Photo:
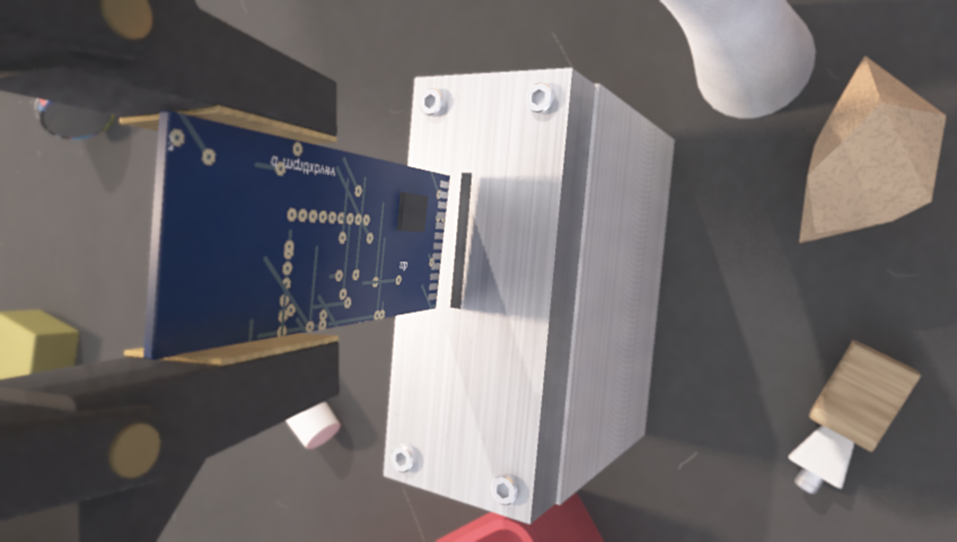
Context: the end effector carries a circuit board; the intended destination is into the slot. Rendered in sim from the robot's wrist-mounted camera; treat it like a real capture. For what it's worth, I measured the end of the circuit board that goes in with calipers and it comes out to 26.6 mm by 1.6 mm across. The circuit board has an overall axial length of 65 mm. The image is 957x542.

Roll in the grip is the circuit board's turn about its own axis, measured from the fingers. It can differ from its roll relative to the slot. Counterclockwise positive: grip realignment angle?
+7.2°
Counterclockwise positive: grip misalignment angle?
-7.2°
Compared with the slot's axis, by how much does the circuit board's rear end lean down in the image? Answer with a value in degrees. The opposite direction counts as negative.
1.2
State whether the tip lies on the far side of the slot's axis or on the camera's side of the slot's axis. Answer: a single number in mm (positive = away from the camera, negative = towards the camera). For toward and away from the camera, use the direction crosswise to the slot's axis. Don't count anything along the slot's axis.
2.5
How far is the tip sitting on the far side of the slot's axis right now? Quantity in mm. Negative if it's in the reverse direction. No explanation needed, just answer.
2.5
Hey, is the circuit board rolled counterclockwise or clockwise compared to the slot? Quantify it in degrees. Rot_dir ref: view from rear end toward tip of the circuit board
clockwise, 2.2°
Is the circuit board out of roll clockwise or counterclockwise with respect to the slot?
clockwise
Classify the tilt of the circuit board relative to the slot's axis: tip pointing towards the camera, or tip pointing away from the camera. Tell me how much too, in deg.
away, 5.7°
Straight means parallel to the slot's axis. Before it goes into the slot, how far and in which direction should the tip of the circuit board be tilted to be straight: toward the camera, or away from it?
5.7° toward the camera
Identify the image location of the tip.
(440, 242)
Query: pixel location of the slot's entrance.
(461, 240)
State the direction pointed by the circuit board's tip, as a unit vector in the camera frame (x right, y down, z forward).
[0.41, -0.03, 0.91]
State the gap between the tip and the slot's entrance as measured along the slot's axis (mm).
3.9 mm
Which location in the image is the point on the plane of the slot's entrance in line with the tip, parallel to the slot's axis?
(450, 242)
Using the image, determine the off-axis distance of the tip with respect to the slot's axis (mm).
2.5 mm
